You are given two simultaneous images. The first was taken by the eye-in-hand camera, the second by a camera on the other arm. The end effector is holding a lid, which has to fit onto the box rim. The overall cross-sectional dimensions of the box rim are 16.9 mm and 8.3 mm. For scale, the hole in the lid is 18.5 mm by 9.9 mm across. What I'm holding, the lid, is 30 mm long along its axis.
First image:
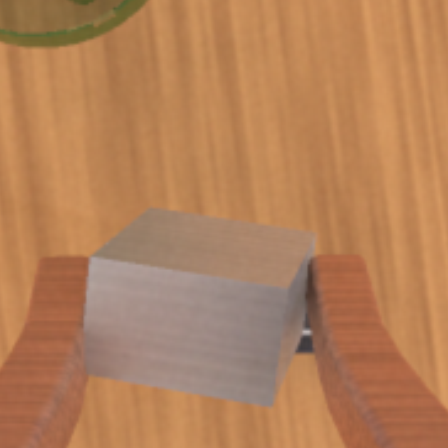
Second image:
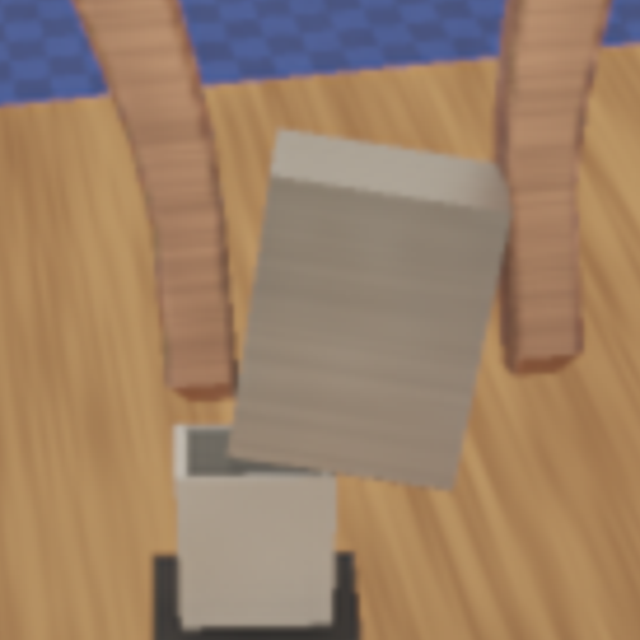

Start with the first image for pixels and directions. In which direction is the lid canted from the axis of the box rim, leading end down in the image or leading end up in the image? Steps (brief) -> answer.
Leading end at [226, 269]
20 mm back along its center line: [198, 308]
If it were straight, that would be at [223, 263]
The difference has a component of 45.0 px down in the image
At about 8.31 px/mm, that's 45.0 / 8.31 = 5.4 mm
Its rear end leans asin(5.4 / 20) = 16° that way, so its leading end points up in the image
=> up
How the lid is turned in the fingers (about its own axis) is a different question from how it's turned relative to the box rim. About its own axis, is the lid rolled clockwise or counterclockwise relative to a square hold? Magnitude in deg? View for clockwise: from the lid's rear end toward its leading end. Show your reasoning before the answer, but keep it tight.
Across its leading end, its midline runs from [145, 256] to [310, 283]
Square in the fingers, that would run from [144, 266] to [310, 273]
So it's rolled about 7° clockwise
=> clockwise, 7°
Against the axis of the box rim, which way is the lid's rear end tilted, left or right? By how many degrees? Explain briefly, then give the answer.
Leading end at [226, 269]
20 mm back along its center line: [198, 308]
If it were straight, that would be at [223, 263]
The difference has a component of 25.9 px left
At about 8.35 px/mm, that's 25.9 / 8.35 = 3.1 mm
Its rear end leans asin(3.1 / 20) = 9° that way, so its leading end points right
=> left, 9°
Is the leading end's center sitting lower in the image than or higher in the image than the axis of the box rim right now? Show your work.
Leading end at [226, 269], box rim at [289, 303]
Gap along the axis ≈ 4.8 mm
Pushed straight on, it lands at [227, 271]
Its miss has a component of 32.2 px up in the image
Scale that way ≈ 7.19 px/mm
Offset = 32.2 / 7.19 = 4.5 mm
=> higher
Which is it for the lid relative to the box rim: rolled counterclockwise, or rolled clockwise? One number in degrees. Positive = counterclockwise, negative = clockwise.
-7
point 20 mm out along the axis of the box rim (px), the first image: [294, 301]
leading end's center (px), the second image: [341, 443]
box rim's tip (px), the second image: [255, 450]
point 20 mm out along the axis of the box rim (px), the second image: [255, 305]
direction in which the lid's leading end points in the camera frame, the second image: [-0.14, 0.90, 0.41]
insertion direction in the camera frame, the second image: [-0.01, 0.75, 0.66]
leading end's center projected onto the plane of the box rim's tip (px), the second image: [340, 477]
